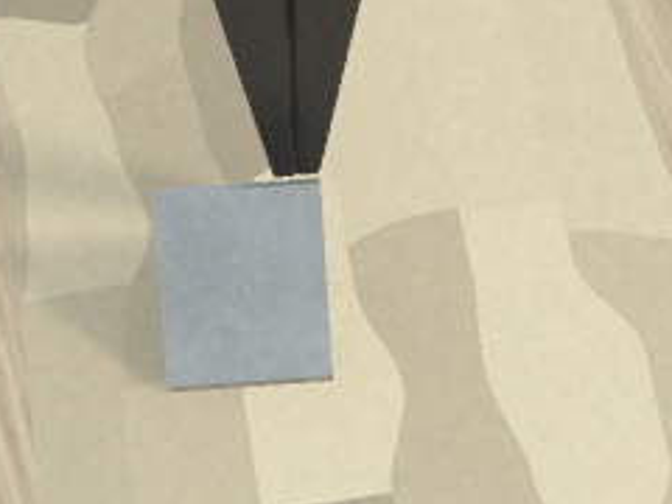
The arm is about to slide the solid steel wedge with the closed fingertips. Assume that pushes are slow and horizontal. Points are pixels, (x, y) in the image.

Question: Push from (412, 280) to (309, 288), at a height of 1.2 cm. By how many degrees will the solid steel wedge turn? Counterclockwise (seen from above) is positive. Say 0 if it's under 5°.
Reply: 0
